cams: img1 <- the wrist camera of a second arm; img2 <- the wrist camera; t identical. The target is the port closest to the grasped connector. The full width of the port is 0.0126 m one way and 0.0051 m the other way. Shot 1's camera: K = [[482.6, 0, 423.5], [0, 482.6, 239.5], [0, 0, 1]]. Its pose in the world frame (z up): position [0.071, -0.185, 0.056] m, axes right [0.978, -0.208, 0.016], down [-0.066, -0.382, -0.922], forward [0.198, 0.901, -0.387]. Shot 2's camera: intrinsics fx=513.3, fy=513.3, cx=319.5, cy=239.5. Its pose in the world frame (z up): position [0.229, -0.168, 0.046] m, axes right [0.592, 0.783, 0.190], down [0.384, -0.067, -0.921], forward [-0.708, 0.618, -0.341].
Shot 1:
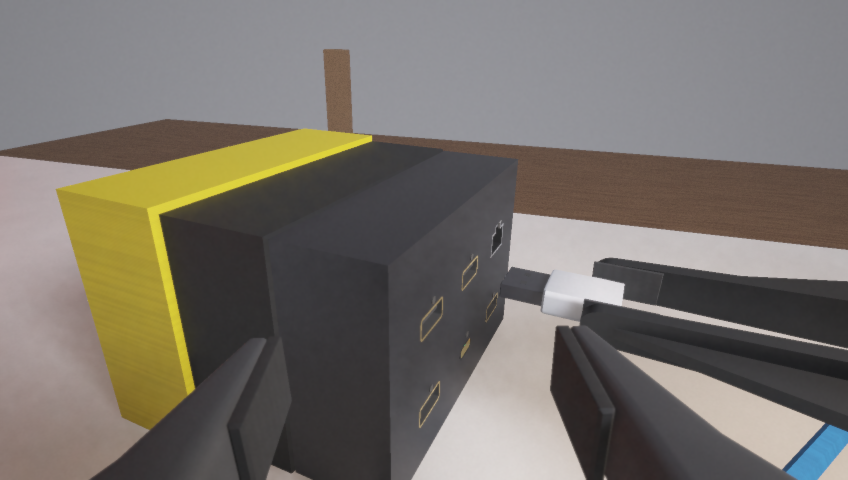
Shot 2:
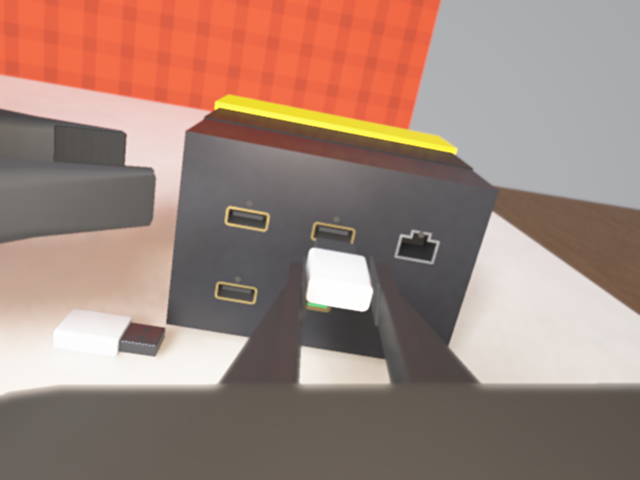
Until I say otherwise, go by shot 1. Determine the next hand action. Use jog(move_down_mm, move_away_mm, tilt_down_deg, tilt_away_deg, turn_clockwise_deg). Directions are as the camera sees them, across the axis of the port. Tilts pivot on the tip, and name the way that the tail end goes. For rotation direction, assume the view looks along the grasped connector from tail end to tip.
jog(-0.2, -0.1, 0, -1, 0)
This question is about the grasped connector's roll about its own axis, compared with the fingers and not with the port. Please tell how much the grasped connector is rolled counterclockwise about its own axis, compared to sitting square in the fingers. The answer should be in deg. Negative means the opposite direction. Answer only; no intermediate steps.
-11
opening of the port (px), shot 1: (469, 272)
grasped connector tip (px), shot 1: (505, 281)
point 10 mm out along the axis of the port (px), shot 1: (502, 279)
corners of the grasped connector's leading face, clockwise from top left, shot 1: (511, 266), (510, 279), (499, 297), (500, 283)
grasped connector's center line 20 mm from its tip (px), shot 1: (576, 296)
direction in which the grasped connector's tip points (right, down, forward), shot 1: [-0.91, -0.18, 0.37]
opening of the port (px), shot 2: (333, 234)
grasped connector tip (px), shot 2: (334, 247)
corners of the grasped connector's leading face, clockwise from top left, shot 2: (316, 237), (354, 243), (351, 257), (313, 250)
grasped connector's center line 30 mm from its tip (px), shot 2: (339, 291)
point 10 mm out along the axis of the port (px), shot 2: (334, 245)
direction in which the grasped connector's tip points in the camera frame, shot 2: [-0.02, -0.36, 0.93]
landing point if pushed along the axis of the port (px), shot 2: (332, 235)
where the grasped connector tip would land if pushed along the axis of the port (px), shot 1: (469, 273)
